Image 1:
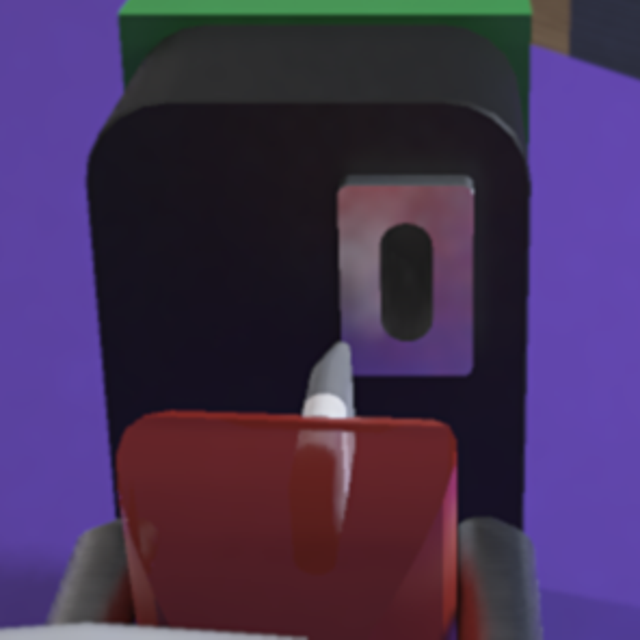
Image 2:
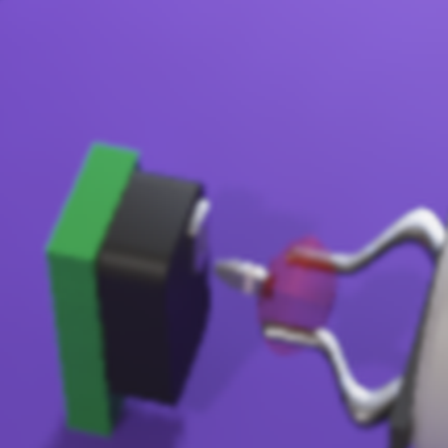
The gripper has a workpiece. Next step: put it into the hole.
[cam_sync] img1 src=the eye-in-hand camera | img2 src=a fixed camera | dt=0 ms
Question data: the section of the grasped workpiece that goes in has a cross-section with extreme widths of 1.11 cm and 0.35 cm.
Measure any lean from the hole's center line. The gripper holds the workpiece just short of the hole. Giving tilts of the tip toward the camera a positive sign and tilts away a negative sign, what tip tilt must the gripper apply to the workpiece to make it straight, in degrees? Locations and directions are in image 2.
-4°

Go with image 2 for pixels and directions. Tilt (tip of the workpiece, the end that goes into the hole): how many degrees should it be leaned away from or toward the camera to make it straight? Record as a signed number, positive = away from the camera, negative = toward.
4°

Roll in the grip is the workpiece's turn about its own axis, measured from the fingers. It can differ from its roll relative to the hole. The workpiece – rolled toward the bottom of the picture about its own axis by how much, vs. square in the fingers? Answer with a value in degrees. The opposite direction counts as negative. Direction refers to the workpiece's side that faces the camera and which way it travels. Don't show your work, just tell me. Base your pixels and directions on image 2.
0

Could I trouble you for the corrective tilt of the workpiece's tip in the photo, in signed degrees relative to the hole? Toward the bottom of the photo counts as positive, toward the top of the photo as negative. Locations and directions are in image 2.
+7°

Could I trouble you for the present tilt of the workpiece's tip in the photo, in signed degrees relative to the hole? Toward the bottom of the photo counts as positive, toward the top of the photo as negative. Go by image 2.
-7°
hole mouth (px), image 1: [406, 283]
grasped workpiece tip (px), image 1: [342, 363]
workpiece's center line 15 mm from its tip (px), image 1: [319, 485]
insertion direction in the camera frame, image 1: [0.00, -0.31, 0.95]
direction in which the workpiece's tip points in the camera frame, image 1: [0.05, -0.42, 0.90]
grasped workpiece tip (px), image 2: [214, 268]
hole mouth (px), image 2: [203, 239]
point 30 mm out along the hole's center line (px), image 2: [297, 258]
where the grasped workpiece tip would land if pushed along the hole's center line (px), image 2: [198, 264]
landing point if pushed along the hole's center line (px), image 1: [346, 332]

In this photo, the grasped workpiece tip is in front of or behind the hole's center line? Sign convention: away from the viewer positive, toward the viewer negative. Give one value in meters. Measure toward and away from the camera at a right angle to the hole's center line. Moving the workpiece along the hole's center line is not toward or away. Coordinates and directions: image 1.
+0.0058

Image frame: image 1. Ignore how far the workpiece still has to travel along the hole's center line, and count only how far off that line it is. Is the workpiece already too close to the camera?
No

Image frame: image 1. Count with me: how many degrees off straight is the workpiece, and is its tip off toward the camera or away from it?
8 degrees, toward the camera.
